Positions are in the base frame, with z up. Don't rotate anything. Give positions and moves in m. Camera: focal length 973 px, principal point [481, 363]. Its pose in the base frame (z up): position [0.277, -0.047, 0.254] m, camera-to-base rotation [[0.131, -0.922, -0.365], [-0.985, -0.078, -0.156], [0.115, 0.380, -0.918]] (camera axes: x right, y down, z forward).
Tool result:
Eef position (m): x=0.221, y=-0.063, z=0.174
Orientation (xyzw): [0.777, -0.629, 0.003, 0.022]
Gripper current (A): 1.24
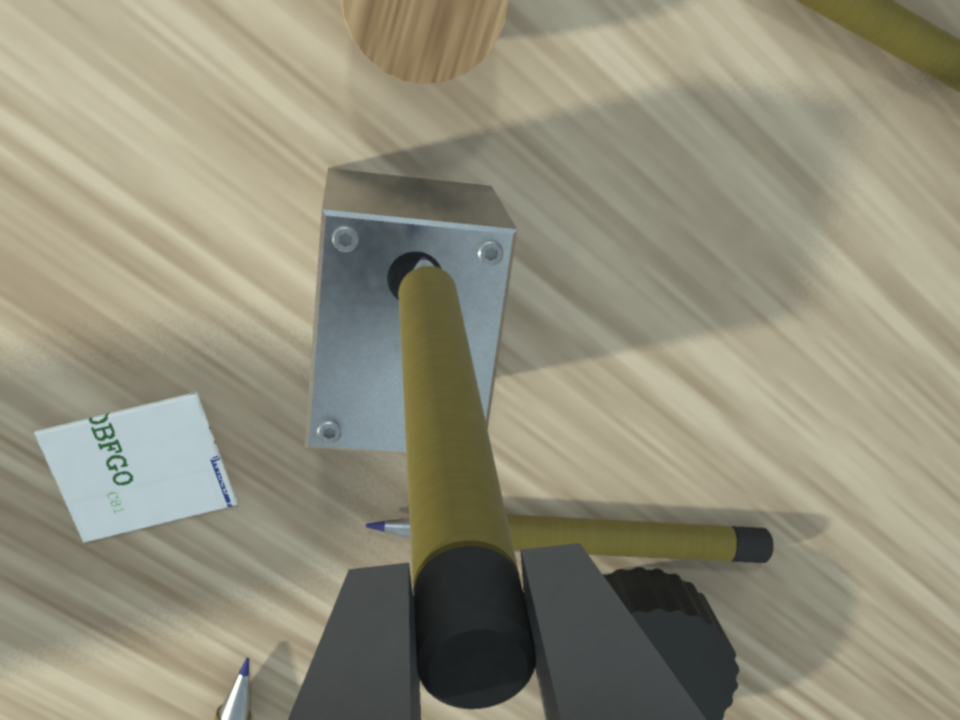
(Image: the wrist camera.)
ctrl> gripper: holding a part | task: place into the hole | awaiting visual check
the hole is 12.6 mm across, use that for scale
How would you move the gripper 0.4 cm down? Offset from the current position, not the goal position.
x=0.000, y=0.000, z=-0.004
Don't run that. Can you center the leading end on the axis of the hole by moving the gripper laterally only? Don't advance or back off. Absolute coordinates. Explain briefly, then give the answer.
Now at x=0.221, y=-0.063, z=0.174
Move by x=-0.008, y=0.000, z=0.000
x: 0.221 - 0.008 = 0.213
y: -0.063 + 0.000 = -0.063
z: 0.174 + 0.000 = 0.174
Answer: x=0.213, y=-0.063, z=0.174
